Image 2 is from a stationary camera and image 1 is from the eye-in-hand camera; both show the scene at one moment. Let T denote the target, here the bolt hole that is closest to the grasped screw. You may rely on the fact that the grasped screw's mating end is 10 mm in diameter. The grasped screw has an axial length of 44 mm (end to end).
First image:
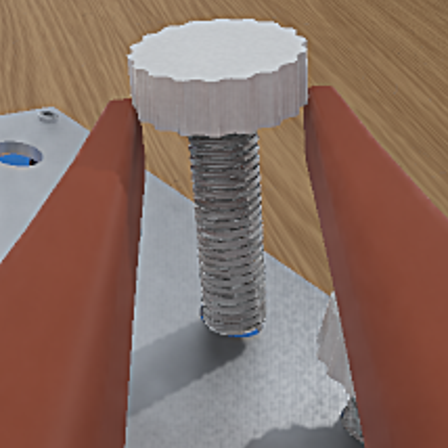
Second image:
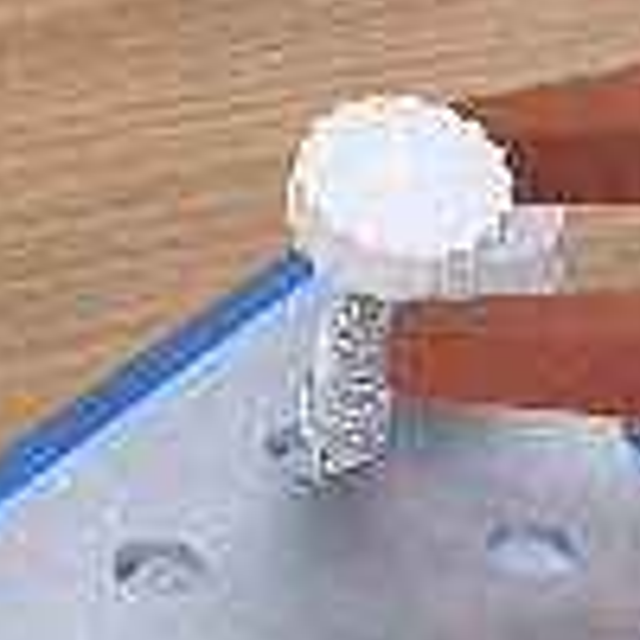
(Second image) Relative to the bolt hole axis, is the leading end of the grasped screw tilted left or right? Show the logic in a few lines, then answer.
Leading end at [338, 433]
30 mm back along its center line: [383, 260]
If it were straight, that would be at [362, 212]
The difference has a component of 25.9 px right
At about 9.0 px/mm, that's 25.9 / 9.0 = 2.9 mm
Its tail end leans asin(2.9 / 30) = 6° that way, so its leading end points left
So: left

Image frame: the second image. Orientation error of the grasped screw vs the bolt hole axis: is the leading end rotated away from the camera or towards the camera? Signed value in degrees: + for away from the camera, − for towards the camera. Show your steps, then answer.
Leading end at [338, 433]
30 mm back along its center line: [383, 260]
If it were straight, that would be at [362, 212]
The difference has a component of 37.0 px towards the camera
At about 4.74 px/mm, that's 37.0 / 4.74 = 7.8 mm
Its tail end leans asin(7.8 / 30) = 15° that way, so its leading end points away from the camera
So: 15

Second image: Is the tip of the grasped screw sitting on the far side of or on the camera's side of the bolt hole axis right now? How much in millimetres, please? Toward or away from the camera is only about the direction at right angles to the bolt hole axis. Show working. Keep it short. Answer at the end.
The second image: leading end at [338, 433], bolt hole at [311, 449]
The first image: leading end at [235, 317], bolt hole at [232, 317]
Let g be the gap along the axis, d the offset away from the second image's camera, and s the offset to the right in the second image
s ≈ 2.9 mm
In the second image it looks 2.0 mm out along the axis: 0.82 g + 0.57 d = 2.0
In the first image it looks 0.5 mm across the axis (right is positive): 1.0 d - 0.1 s = 0.5
Solving: g = 1.9 mm, d = 0.8 mm
So: far side, 0.8 mm
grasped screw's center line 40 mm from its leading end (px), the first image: [218, 74]
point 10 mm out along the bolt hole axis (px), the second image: [319, 376]
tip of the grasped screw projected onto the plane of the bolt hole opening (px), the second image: [337, 447]
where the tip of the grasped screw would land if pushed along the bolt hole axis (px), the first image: [232, 328]

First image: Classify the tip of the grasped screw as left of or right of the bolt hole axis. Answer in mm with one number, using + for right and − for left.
0.5

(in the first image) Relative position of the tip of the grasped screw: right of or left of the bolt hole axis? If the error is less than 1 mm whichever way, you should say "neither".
neither
